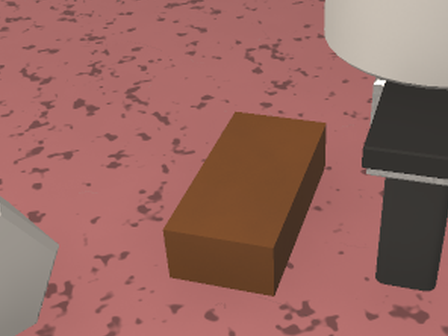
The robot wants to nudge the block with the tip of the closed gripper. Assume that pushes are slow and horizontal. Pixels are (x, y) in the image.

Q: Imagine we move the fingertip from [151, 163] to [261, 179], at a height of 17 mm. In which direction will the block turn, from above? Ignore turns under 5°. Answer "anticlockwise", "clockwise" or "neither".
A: clockwise
